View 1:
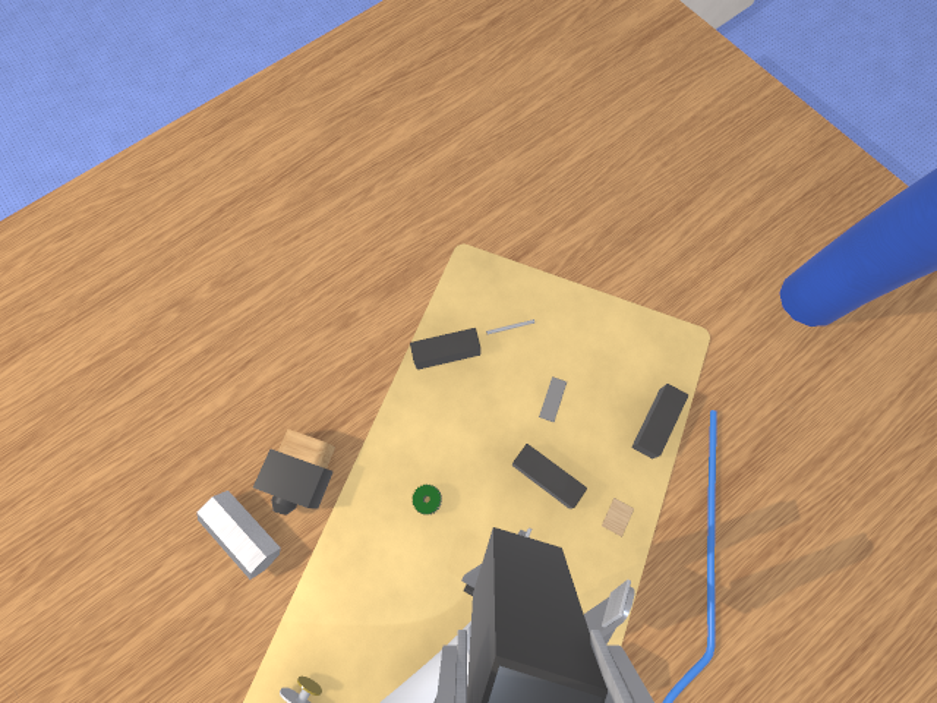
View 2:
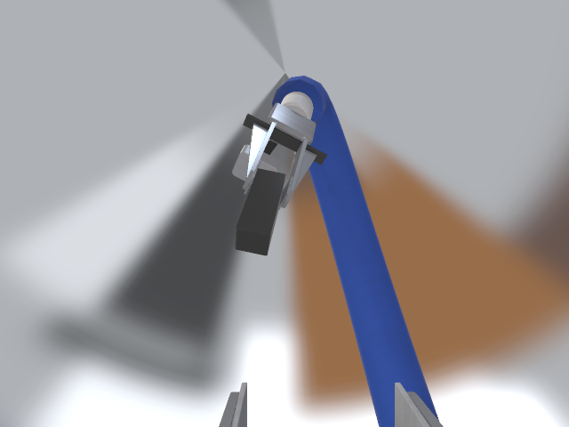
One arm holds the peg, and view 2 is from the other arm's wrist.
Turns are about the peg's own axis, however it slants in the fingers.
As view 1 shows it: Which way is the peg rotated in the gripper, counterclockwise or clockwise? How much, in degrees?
16 degrees clockwise
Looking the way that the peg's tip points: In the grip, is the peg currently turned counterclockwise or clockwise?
Clockwise
